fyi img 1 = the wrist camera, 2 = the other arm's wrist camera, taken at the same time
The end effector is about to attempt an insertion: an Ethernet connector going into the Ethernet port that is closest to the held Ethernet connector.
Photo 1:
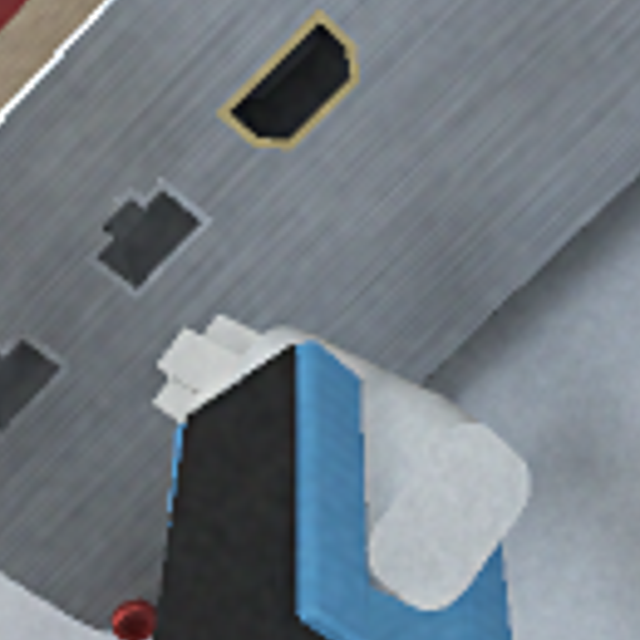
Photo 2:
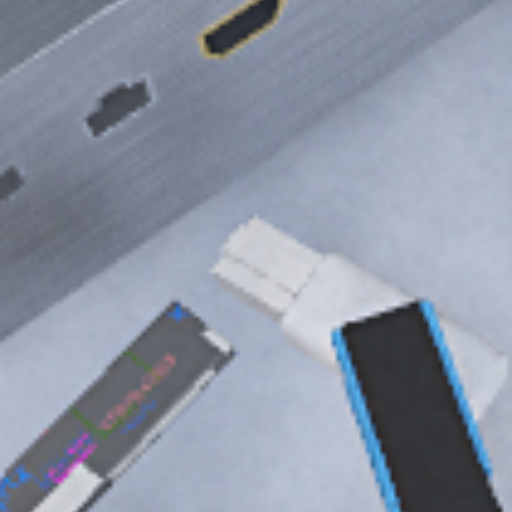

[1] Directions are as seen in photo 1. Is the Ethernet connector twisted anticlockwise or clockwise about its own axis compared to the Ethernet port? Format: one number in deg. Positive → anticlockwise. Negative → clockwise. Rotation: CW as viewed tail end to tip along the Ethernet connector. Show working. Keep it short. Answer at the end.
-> Across its tip, its midline runs from [173, 419] to [239, 331]
Matched to the Ethernet port, that would run from [174, 419] to [238, 330]
So it's rolled about 0°
Answer: 0
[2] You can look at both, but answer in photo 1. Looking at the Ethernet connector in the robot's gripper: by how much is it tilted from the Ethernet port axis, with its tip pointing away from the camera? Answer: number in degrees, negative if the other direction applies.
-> +8
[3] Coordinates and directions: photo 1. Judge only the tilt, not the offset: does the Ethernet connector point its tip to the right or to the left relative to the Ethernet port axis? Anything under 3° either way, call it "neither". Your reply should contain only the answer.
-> Left
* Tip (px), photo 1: [206, 375]
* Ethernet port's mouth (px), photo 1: [149, 239]
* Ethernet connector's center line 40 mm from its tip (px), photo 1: [396, 486]
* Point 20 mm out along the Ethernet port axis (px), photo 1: [177, 311]
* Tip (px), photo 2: [235, 251]
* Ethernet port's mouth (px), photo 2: [119, 108]
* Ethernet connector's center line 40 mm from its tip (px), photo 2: [437, 372]
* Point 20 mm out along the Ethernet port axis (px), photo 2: [186, 189]
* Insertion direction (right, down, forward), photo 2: [-0.62, -0.73, 0.28]
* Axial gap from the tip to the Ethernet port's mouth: 33.9 mm
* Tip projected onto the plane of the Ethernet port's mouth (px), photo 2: [119, 111]
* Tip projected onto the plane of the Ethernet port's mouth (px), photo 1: [153, 244]
